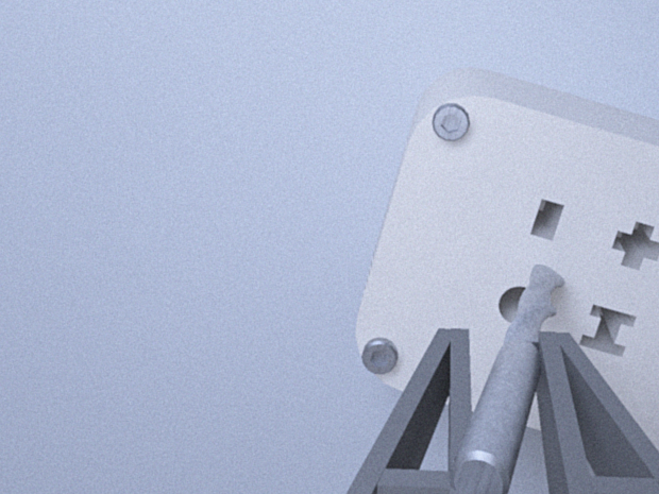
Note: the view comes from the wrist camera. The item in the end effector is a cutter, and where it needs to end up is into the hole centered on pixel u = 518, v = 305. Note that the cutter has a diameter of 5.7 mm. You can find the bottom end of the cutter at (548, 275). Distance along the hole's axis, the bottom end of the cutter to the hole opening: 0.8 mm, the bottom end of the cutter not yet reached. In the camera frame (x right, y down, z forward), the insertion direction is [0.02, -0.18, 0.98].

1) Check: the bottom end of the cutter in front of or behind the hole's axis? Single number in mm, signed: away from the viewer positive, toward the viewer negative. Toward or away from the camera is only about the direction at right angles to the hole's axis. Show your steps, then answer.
Leading end at (548, 275), hole at (518, 305)
Gap along the axis ≈ 0.8 mm
Pushed straight in, it lands at (548, 274)
Its miss has a component of 24.6 px toward the viewer
Scale that way ≈ 5.73 px/mm
Offset = 24.6 / 5.73 = 4.3 mm
Answer: -4.3
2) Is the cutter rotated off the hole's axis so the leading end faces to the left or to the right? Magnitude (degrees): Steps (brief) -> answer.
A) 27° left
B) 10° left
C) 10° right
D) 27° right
Leading end at (548, 275)
50 mm back along its center line: (503, 409)
If it were straight, that would be at (597, 447)
The difference has a component of 83.4 px to the left
At about 9.22 px/mm, that's 83.4 / 9.22 = 9.0 mm
Its back end leans asin(9.0 / 50) = 10° that way, so its leading end points to the right
Answer: C
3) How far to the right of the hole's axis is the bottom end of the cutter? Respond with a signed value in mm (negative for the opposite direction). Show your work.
Leading end at (548, 275), hole at (518, 305)
Gap along the axis ≈ 0.8 mm
Pushed straight in, it lands at (548, 274)
Its miss has a component of 35.6 px to the right
Scale that way ≈ 6.07 px/mm
Offset = 35.6 / 6.07 = 5.9 mm
Answer: 5.9
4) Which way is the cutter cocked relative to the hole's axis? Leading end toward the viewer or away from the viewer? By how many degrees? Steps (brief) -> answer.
Leading end at (548, 275)
50 mm back along its center line: (503, 409)
If it were straight, that would be at (597, 447)
The difference has a component of 50.2 px toward the viewer
At about 8.47 px/mm, that's 50.2 / 8.47 = 5.9 mm
Its back end leans asin(5.9 / 50) = 7° that way, so its leading end points away from the viewer
Answer: Away, 7°
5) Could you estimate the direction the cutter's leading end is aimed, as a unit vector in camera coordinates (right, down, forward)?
[0.22, -0.10, 0.97]
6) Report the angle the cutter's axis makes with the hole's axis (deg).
12°
